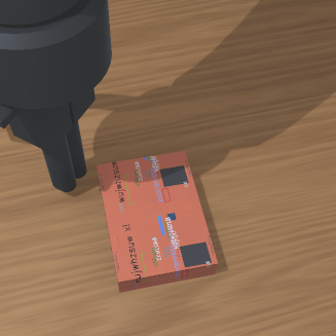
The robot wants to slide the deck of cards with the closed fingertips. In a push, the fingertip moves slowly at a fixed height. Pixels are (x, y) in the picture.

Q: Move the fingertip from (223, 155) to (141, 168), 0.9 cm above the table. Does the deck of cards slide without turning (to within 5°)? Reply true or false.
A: false
